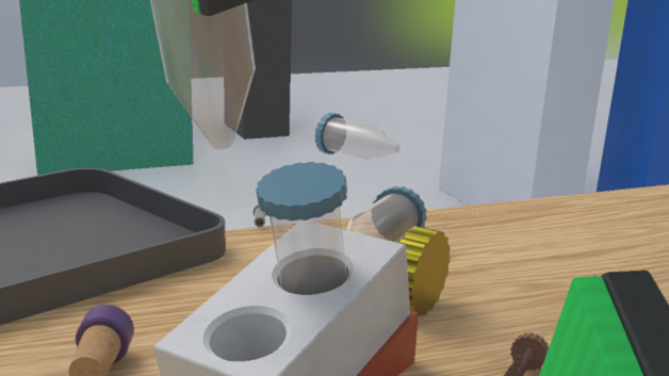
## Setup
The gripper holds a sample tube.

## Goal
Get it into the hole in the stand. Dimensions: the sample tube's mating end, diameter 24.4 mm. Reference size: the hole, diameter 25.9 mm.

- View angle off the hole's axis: 53°
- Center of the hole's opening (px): [246, 332]
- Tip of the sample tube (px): [222, 144]
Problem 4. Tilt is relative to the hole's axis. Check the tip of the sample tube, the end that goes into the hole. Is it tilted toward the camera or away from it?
Away from it
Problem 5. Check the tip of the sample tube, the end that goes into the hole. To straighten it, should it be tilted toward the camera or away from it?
Toward the camera
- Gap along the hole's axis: 66.9 mm
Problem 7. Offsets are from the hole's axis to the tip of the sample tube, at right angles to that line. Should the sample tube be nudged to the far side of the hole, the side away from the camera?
No
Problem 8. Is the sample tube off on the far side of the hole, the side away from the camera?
Yes
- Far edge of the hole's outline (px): [242, 310]
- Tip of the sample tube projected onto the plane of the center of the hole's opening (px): [256, 327]
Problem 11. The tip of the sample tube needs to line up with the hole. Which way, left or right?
Left
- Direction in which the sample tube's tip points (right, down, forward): [0.11, 0.79, 0.61]
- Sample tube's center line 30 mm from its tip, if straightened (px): [203, 42]
